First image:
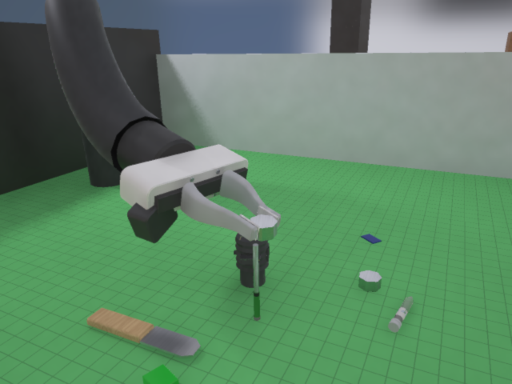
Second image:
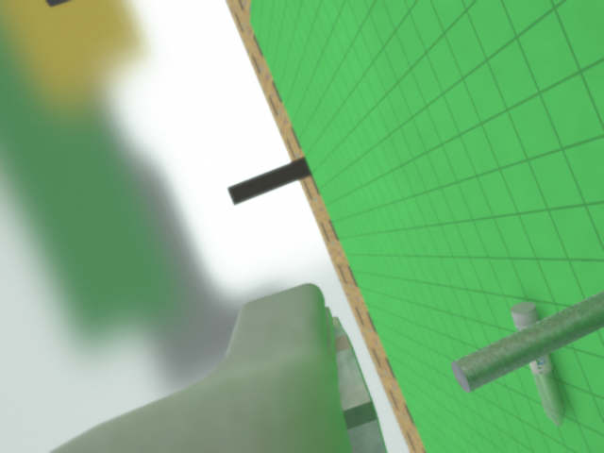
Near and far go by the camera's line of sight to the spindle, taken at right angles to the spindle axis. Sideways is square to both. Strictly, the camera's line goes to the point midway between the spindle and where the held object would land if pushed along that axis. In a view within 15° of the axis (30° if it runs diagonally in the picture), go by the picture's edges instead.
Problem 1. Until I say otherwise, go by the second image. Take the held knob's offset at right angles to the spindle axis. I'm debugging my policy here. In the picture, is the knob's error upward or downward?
Upward
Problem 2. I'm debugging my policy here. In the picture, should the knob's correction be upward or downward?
Downward
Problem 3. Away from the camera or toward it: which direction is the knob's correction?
Toward the camera.
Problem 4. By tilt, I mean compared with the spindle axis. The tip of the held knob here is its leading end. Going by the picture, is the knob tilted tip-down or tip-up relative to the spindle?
tip-down
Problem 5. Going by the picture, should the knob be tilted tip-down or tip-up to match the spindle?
tip-up
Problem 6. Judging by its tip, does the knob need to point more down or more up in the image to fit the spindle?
up
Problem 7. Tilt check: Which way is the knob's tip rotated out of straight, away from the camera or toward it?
The tip is rotated 2.1° toward the camera.
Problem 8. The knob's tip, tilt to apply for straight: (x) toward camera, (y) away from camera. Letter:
y
